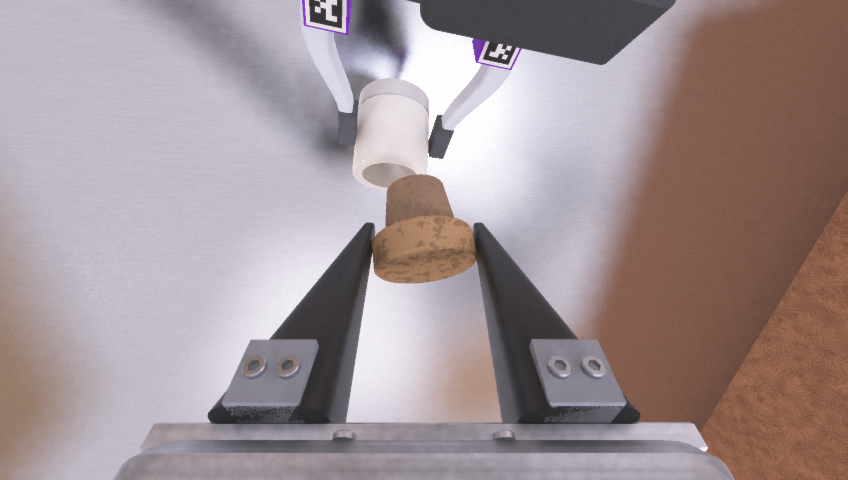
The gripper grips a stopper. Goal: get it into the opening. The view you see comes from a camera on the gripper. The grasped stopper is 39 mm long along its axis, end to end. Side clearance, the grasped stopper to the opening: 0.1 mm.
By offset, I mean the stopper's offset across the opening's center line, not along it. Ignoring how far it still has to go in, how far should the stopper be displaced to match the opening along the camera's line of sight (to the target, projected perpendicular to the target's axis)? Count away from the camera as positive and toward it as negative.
+31.4 mm

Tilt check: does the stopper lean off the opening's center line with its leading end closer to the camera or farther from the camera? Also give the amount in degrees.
Farther, 8.6°

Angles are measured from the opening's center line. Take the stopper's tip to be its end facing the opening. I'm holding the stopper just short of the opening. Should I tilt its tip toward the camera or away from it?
Toward the camera.

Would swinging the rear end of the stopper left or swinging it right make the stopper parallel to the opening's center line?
Left

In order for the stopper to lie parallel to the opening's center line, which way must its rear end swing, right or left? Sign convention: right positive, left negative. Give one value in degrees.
-8.7

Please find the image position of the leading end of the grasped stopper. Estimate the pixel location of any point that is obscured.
(415, 191)

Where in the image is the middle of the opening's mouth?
(390, 176)

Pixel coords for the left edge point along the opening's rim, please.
(362, 174)

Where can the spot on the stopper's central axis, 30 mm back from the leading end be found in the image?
(423, 249)

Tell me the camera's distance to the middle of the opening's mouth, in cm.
19.8 cm

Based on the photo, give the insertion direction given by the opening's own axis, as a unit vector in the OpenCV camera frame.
[0.03, -0.96, 0.27]

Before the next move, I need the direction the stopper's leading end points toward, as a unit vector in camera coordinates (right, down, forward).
[-0.13, -0.91, 0.40]

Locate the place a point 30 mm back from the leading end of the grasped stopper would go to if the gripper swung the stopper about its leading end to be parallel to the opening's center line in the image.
(412, 252)

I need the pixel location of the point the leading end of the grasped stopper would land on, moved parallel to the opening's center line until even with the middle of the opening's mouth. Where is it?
(417, 149)
